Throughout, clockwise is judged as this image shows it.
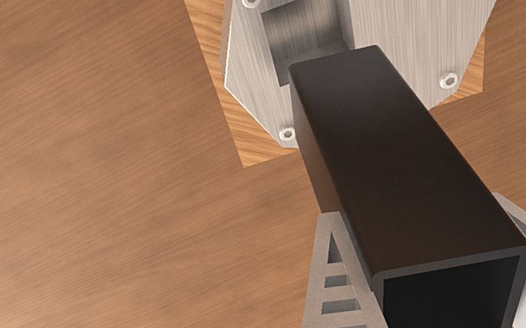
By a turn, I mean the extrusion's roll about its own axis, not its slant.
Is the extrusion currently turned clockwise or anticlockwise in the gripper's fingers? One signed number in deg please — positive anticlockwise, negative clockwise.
7

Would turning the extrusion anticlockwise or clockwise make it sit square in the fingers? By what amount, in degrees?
7 degrees clockwise
